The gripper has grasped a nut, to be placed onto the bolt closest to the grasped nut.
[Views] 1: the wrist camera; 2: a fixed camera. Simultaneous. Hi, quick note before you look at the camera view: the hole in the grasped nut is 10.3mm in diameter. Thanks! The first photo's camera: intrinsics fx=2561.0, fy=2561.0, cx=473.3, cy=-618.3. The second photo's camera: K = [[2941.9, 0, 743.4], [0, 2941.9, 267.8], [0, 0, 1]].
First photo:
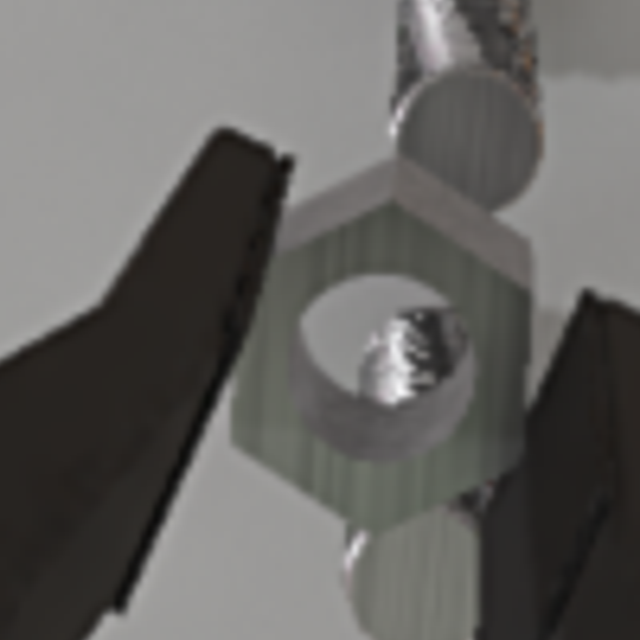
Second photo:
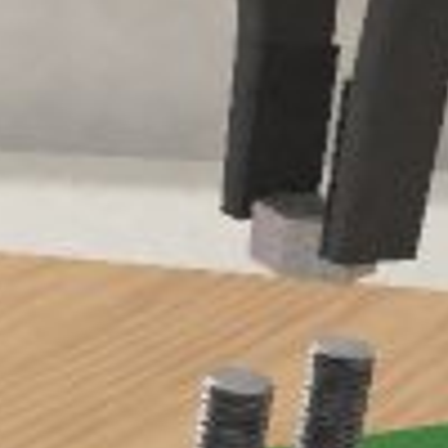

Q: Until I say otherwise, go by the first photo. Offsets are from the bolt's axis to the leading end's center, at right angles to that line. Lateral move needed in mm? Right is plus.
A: 4 mm

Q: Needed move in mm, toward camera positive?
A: 6 mm
